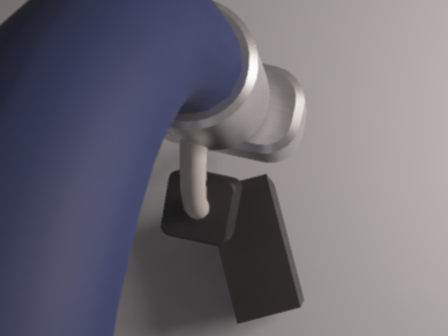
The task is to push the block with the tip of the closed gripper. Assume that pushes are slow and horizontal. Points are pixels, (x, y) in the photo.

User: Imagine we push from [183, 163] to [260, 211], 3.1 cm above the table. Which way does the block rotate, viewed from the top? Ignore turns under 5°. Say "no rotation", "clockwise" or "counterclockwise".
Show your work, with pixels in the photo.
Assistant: In the photo, it goes mostly right.
The center of mass is at [257, 248].
The push's line passes above the center of mass.
Pushing right, above the center of mass, turns it clockwise.
Answer: clockwise
